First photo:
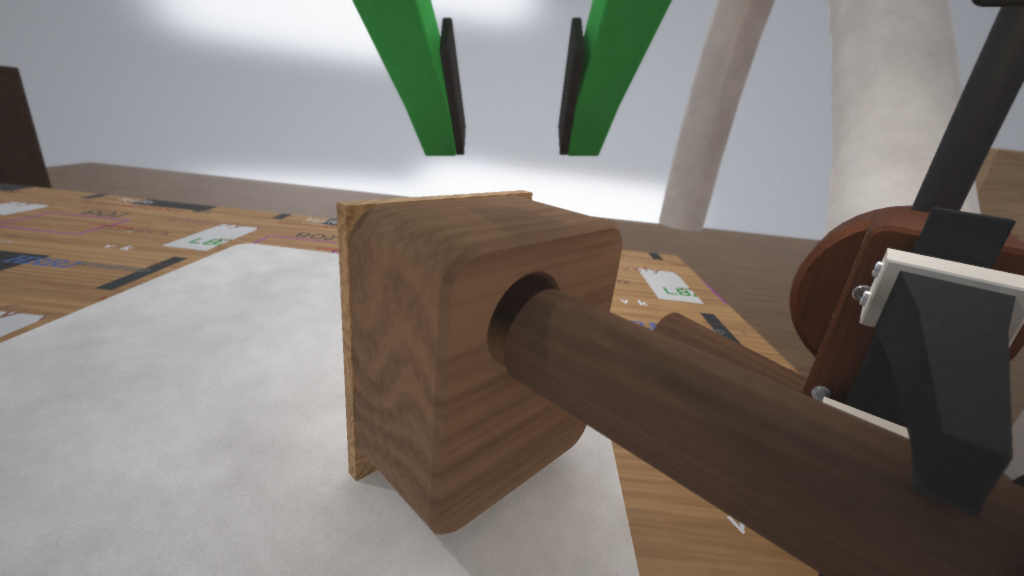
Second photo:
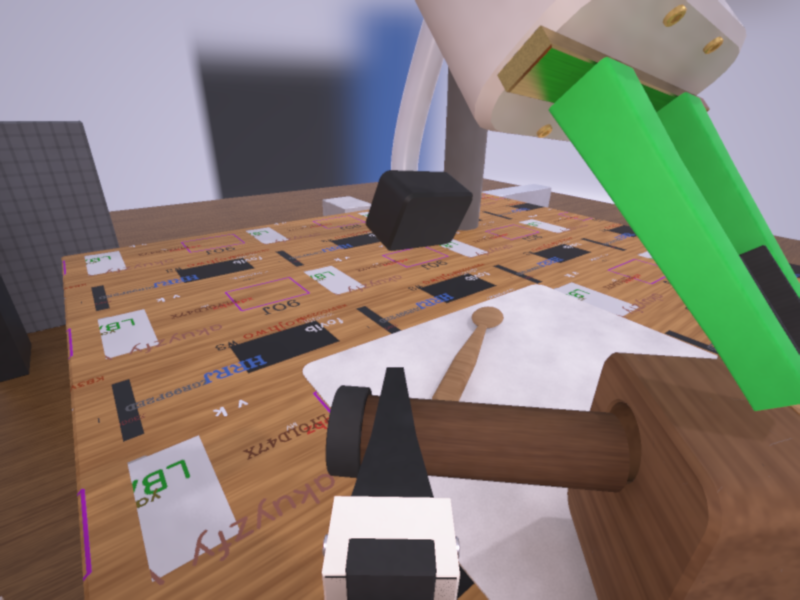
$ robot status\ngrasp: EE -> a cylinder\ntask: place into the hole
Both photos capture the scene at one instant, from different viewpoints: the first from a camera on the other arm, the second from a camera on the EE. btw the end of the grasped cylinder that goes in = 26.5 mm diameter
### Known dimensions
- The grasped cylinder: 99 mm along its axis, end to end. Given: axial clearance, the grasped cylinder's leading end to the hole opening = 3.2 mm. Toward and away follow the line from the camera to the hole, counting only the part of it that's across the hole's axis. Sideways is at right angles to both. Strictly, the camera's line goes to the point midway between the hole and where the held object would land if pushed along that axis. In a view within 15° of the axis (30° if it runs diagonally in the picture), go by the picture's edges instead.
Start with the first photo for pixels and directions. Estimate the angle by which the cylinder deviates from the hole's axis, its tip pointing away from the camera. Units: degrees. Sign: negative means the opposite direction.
0
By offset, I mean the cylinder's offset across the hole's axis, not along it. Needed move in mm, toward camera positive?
3.7 mm
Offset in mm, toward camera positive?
-3.7 mm
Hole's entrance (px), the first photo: (526, 322)
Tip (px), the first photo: (539, 335)
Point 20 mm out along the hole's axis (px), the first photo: (587, 353)
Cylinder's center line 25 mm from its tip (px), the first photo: (618, 377)
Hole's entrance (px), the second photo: (620, 440)
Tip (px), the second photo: (610, 451)
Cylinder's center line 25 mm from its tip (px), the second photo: (539, 445)
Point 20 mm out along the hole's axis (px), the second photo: (562, 435)
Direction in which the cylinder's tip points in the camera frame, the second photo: [1.00, 0.06, -0.07]
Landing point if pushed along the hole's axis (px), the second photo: (620, 451)
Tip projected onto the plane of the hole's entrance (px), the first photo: (530, 330)
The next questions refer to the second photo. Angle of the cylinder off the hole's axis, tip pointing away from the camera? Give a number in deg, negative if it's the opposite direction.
0
